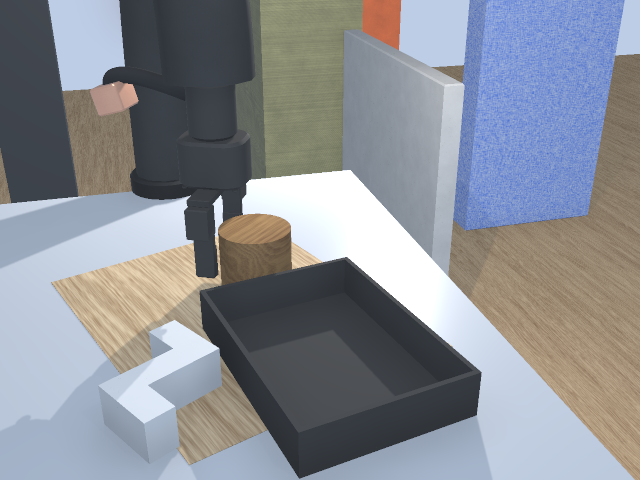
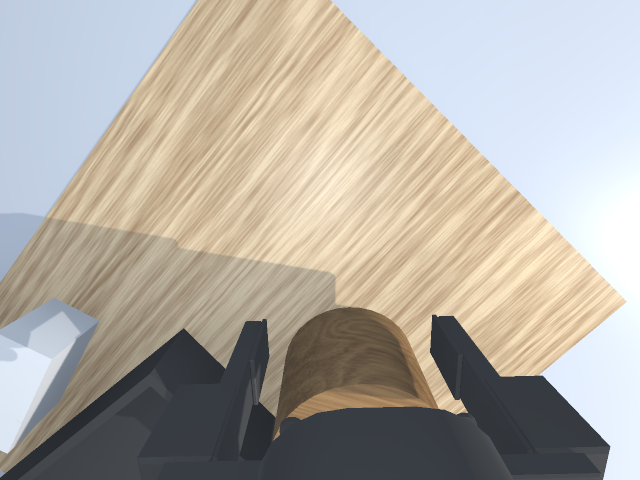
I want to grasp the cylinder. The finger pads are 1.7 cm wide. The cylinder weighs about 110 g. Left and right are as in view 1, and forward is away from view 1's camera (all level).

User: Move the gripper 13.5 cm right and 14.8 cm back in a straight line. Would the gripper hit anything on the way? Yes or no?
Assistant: Yes
